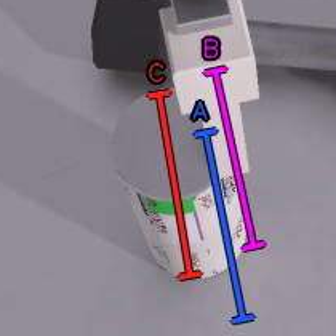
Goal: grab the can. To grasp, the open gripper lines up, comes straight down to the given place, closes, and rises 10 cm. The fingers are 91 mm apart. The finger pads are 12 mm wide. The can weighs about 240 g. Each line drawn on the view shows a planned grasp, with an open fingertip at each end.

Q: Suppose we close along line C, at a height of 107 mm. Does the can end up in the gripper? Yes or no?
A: Yes
